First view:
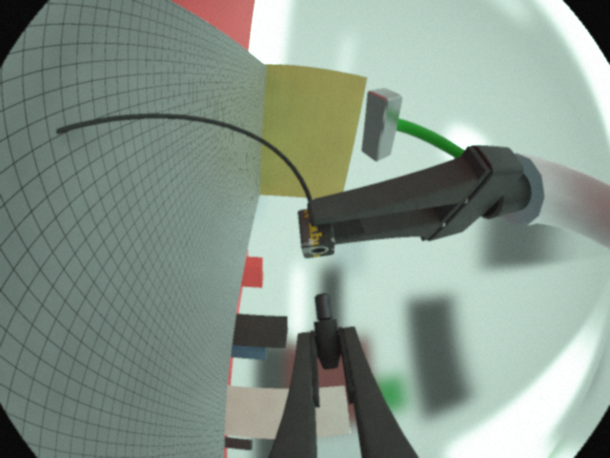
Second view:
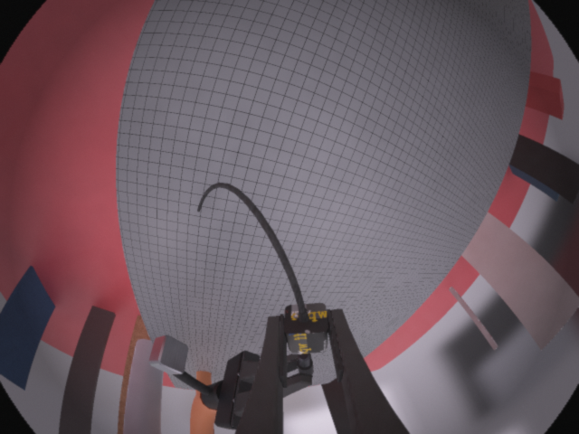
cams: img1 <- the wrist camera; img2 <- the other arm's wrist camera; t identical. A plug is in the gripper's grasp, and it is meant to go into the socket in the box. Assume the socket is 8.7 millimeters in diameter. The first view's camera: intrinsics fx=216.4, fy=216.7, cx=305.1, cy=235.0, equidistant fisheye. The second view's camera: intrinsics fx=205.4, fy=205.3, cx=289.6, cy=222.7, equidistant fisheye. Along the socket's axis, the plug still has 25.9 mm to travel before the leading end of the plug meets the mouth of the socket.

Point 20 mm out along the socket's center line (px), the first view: (323, 284)
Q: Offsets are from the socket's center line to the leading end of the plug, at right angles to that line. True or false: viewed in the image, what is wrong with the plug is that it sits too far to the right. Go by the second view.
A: False
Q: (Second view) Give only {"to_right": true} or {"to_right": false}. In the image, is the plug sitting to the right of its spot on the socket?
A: {"to_right": false}
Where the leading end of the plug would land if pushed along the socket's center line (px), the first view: (315, 248)
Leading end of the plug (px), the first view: (321, 294)
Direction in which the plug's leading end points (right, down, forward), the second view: [-0.12, -0.88, -0.46]
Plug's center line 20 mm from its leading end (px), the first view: (326, 331)
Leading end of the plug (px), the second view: (303, 355)
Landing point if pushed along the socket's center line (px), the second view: (300, 338)
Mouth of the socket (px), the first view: (318, 250)
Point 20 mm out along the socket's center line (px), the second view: (308, 353)
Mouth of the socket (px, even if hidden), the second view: (306, 339)
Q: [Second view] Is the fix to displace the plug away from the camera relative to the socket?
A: No
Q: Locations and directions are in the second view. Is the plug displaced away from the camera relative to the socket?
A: Yes
